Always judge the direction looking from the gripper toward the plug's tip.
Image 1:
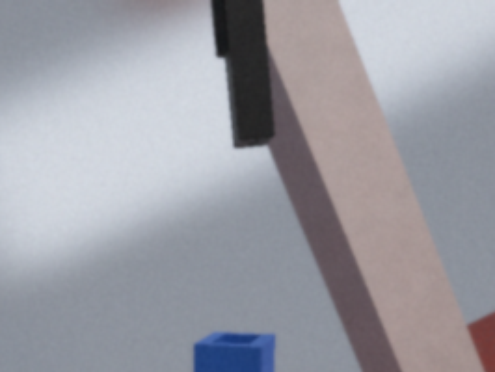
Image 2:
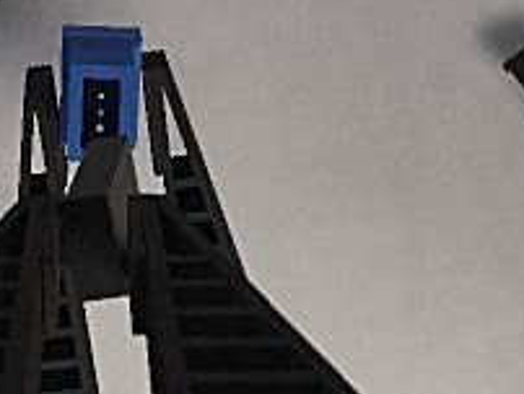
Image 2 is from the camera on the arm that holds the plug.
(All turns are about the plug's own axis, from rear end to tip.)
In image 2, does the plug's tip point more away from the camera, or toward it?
away

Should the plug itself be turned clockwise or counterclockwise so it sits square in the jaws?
clockwise

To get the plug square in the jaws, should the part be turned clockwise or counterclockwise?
clockwise
